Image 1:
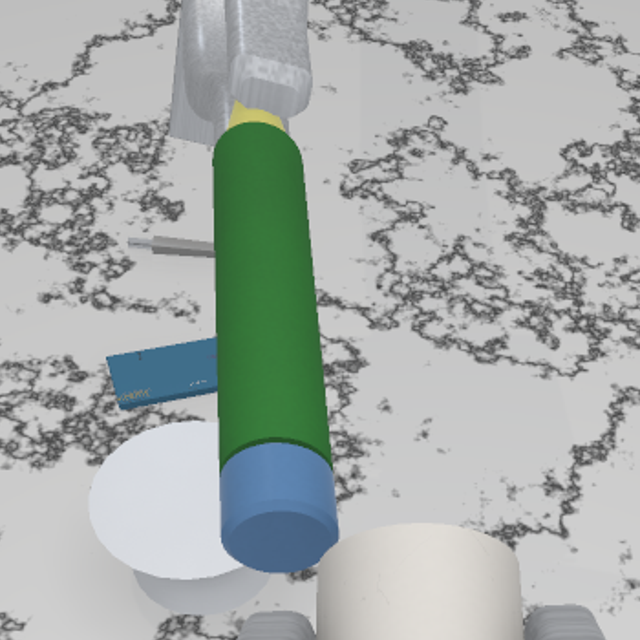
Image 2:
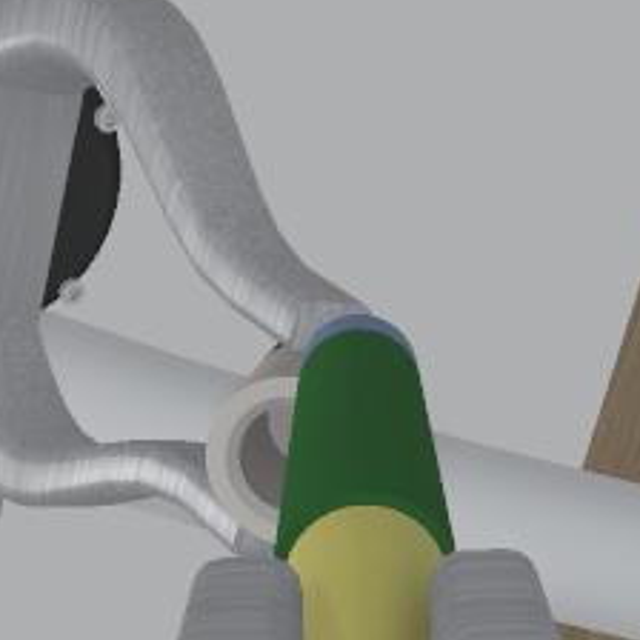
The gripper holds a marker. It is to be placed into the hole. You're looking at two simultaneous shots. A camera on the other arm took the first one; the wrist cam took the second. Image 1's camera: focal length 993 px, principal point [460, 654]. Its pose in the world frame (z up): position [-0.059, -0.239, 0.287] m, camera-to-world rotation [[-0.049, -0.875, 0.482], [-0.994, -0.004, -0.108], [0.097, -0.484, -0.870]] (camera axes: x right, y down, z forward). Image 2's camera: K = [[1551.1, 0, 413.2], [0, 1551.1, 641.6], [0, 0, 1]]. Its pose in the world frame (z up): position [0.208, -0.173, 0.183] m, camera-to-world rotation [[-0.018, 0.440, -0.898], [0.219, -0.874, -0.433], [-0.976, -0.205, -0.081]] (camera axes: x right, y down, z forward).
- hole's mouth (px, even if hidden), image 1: [418, 573]
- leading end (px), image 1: [281, 543]
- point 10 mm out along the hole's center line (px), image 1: [417, 501]
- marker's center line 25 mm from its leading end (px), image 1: [272, 401]
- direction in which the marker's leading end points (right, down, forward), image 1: [0.14, 0.85, -0.50]
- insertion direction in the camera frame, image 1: [0.04, 0.92, -0.38]
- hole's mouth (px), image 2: [292, 463]
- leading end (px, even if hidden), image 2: [359, 372]
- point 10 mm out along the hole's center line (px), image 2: [277, 487]
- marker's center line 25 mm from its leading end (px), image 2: [360, 418]
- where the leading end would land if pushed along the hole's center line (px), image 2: [368, 357]
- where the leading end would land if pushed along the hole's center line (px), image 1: [279, 597]

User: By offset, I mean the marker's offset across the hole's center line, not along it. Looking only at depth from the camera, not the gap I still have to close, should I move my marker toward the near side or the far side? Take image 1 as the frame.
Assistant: Toward the near side.

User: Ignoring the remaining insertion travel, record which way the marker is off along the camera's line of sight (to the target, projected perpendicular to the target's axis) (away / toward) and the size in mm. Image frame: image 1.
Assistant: Away, 7.1 mm

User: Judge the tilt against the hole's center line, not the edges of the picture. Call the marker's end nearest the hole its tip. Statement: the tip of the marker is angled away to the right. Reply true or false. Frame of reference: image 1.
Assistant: true

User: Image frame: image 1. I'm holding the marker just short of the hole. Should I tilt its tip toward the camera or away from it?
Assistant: Away from the camera.

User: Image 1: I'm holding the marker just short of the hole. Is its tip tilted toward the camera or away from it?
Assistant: Toward the camera.
